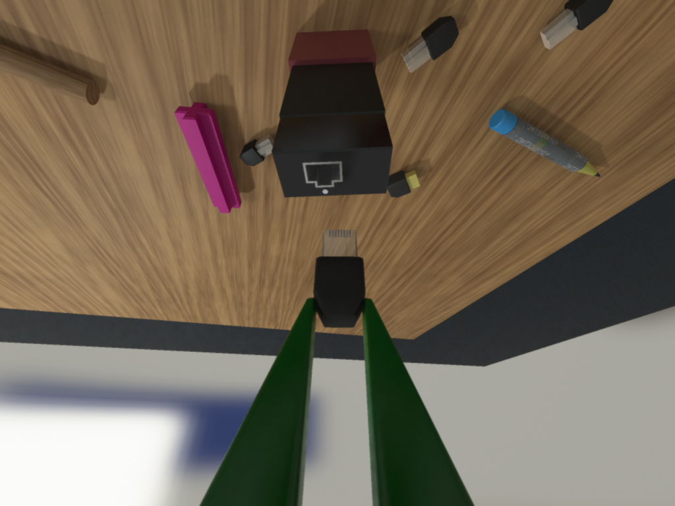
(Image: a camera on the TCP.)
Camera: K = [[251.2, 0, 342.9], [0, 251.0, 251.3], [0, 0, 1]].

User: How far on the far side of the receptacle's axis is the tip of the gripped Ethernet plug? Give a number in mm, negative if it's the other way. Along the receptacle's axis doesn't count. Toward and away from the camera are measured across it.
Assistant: 13.9
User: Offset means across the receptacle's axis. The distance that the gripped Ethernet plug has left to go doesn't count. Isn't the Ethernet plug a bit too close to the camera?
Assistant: No
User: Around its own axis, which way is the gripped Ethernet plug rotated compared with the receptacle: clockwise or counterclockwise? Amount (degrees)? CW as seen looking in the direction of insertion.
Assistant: clockwise, 3°
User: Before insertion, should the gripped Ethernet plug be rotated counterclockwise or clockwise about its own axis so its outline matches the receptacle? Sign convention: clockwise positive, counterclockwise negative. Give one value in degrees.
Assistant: -3
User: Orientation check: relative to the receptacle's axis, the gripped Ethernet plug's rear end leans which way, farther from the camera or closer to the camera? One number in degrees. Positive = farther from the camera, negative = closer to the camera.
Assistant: -2
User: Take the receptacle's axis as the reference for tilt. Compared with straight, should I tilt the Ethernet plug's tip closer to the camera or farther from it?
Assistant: Closer to the camera.
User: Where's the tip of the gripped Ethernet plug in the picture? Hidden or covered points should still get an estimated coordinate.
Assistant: (339, 235)
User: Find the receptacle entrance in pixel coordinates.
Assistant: (323, 172)
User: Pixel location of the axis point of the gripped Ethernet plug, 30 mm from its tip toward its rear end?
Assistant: (339, 311)
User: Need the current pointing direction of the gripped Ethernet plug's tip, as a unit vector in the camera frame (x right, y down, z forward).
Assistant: [0.00, -0.78, 0.63]
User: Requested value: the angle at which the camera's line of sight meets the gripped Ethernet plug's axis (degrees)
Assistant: 47°
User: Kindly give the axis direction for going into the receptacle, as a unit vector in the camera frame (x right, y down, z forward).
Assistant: [-0.02, -0.80, 0.60]
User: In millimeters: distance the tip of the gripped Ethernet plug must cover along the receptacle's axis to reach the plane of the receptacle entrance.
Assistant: 18.1 mm
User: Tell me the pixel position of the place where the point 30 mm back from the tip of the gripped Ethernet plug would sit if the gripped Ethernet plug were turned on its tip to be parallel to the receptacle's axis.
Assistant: (341, 312)
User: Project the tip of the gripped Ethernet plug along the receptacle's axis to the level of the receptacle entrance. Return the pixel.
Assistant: (339, 201)
